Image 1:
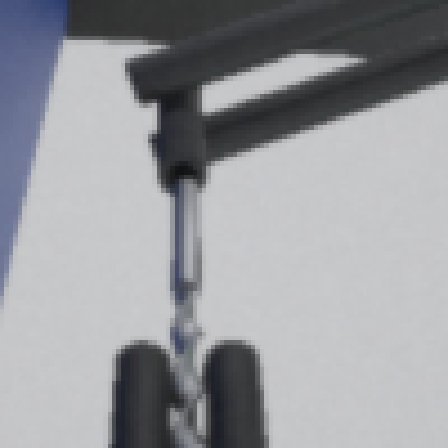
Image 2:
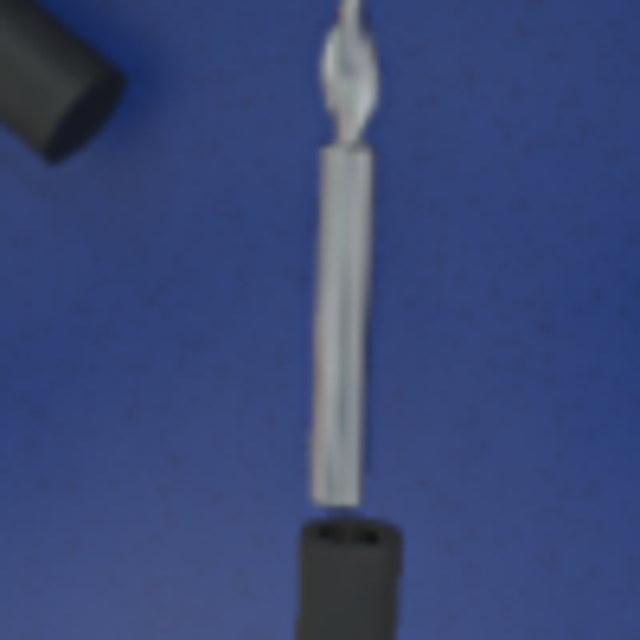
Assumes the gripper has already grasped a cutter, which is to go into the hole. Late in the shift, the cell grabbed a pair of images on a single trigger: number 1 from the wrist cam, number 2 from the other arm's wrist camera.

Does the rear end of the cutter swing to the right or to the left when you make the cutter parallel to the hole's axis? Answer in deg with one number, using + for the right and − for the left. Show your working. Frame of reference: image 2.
Leading end at (337, 502)
30 mm back along its center line: (349, 117)
If it were straight, that would be at (355, 118)
The difference has a component of 5.9 px to the left
At about 13.52 px/mm, that's 5.9 / 13.52 = 0.4 mm
Its rear end leans asin(0.4 / 30) = 1° that way, so its leading end points to the right
Answer: +1
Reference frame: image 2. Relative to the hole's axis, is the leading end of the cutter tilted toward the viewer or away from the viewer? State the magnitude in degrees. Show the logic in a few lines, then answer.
If it were straight, the cutter would be seen about 71° from end-on
It's seen about 72° from end-on
Its rear end leans 72 - 71 = 1° away from the viewer, so its leading end points toward the viewer
Answer: Toward, 1°
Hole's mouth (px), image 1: (182, 176)
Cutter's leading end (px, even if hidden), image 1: (185, 189)
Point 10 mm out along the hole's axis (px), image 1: (184, 206)
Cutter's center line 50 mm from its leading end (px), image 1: (187, 393)
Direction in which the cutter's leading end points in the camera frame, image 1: [-0.01, -0.49, 0.87]
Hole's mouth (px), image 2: (351, 532)
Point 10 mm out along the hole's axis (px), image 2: (357, 411)
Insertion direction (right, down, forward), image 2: [-0.04, 0.94, 0.33]
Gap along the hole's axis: 2.5 mm
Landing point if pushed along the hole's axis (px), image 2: (336, 532)
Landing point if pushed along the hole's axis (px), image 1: (185, 182)
